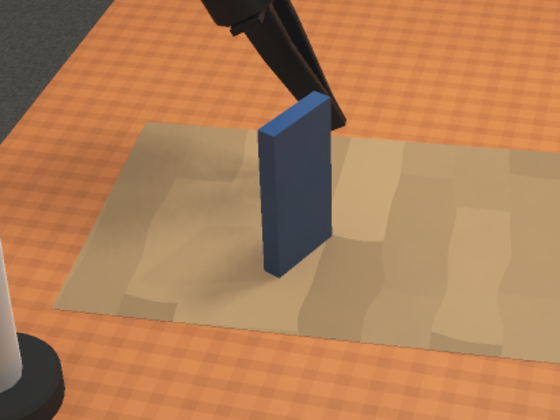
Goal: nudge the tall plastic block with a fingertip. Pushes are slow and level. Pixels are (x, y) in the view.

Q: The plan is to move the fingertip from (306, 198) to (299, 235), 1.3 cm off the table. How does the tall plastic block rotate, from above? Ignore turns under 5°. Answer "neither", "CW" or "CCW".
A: CW
